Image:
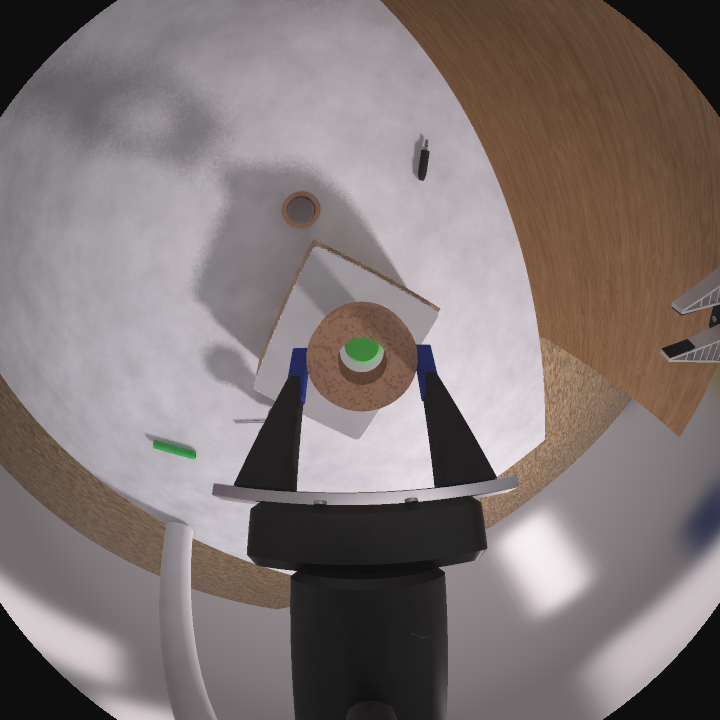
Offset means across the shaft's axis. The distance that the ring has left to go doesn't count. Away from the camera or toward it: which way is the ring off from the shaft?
toward

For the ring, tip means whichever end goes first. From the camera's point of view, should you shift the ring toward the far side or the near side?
The far side

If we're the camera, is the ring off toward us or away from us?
toward us
